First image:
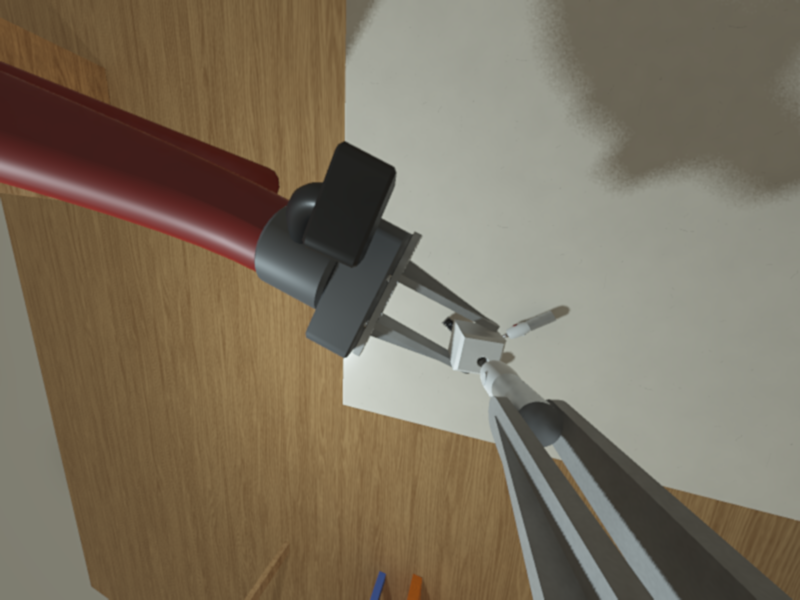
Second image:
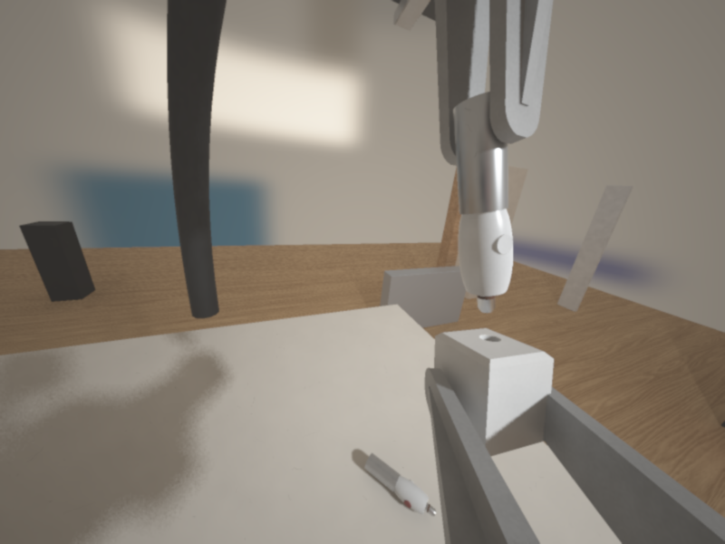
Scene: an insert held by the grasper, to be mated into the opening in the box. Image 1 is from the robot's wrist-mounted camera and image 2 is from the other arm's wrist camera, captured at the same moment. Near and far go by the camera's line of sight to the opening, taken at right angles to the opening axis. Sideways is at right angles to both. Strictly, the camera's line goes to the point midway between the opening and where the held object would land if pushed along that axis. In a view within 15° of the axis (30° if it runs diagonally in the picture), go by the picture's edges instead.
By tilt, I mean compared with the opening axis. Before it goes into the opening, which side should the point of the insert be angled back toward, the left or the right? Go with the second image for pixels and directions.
It should be angled back toward the left.
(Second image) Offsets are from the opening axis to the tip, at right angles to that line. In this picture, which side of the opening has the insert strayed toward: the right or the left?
It has strayed toward the left.
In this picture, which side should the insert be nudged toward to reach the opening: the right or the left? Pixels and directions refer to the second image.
It should be nudged toward the right.
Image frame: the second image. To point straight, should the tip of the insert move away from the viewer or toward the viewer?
toward
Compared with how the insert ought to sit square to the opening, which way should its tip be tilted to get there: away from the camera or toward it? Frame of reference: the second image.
Toward it
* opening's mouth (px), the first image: x=482, y=362
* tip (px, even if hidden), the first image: x=489, y=368
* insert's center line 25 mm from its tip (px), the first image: x=501, y=381
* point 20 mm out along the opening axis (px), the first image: x=492, y=378
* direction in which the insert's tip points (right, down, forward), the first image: [0.12, 0.00, 0.99]
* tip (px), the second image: x=486, y=310
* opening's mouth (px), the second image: x=490, y=338
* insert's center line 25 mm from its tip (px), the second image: x=484, y=246
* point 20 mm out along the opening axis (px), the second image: x=493, y=286
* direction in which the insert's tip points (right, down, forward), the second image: [0.16, 0.96, 0.25]
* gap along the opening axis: 11 mm
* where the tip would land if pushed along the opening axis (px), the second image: x=484, y=337
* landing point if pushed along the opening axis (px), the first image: x=484, y=360
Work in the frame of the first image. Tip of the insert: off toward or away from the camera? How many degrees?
Away, 13°
